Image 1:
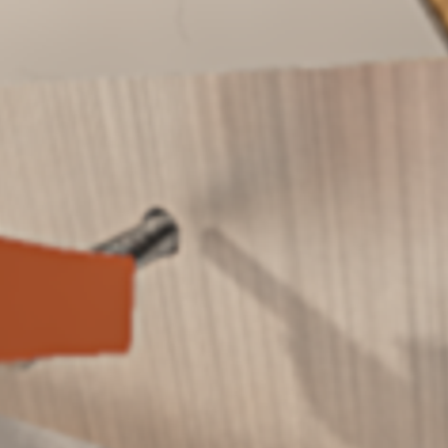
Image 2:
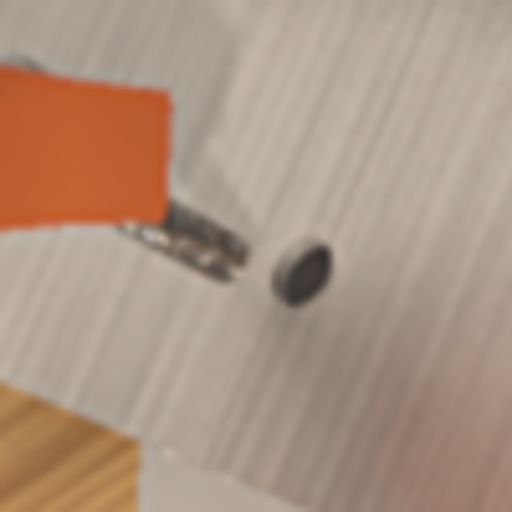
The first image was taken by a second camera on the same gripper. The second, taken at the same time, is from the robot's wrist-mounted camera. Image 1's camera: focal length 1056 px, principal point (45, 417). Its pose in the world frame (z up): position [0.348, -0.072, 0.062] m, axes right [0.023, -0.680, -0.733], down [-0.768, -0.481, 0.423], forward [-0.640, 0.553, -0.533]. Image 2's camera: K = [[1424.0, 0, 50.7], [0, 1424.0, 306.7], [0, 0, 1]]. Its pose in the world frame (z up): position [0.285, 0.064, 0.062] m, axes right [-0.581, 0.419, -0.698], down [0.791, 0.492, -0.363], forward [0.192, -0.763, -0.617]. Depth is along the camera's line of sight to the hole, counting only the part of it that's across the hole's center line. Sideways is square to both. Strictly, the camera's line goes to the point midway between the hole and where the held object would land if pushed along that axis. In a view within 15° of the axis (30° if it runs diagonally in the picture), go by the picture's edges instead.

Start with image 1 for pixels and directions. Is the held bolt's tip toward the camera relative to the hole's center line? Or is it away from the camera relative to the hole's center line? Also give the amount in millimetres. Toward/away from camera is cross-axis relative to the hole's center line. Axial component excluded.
Toward, 4 mm
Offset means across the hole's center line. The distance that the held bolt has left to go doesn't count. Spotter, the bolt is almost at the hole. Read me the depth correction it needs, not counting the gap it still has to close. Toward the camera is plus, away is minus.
-4 mm
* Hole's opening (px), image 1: (160, 232)
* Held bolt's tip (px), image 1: (166, 232)
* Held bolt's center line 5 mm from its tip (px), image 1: (134, 249)
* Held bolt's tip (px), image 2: (231, 262)
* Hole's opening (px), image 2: (302, 271)
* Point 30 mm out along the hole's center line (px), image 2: (8, 83)
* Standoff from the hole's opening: 3 mm
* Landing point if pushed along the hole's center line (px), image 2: (256, 278)
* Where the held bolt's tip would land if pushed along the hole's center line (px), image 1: (186, 222)
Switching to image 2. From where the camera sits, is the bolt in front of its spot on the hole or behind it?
behind
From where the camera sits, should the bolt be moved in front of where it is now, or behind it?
in front
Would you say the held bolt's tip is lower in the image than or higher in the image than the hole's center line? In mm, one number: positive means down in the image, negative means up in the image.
2
